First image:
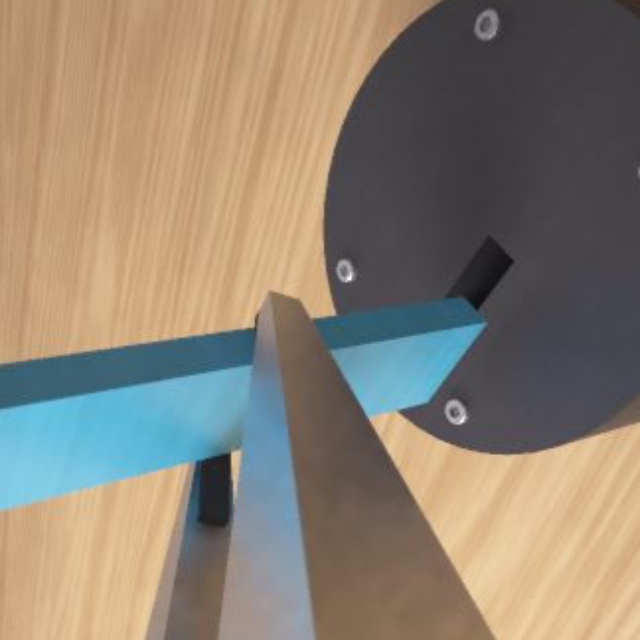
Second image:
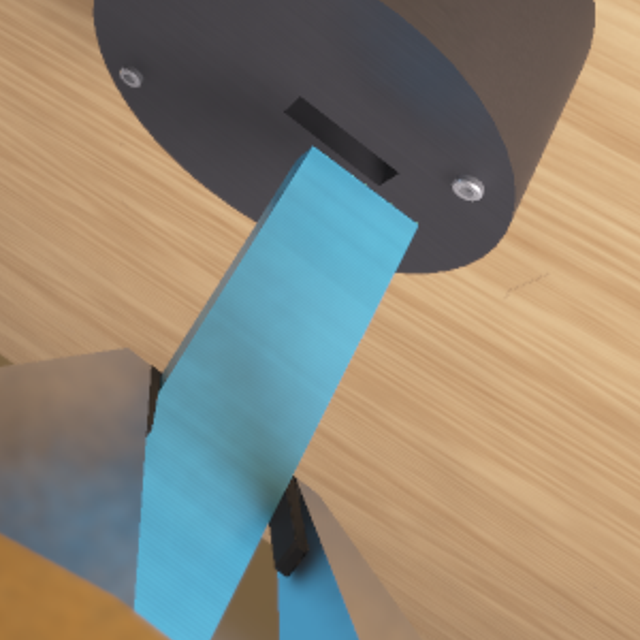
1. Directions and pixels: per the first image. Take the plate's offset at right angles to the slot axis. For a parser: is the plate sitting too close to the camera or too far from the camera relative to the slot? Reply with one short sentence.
It is too close to the camera.
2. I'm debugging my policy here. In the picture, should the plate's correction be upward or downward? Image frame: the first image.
Upward
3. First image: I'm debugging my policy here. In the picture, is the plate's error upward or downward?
Downward
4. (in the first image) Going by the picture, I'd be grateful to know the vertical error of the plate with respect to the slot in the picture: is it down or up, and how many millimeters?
Down, 11 mm
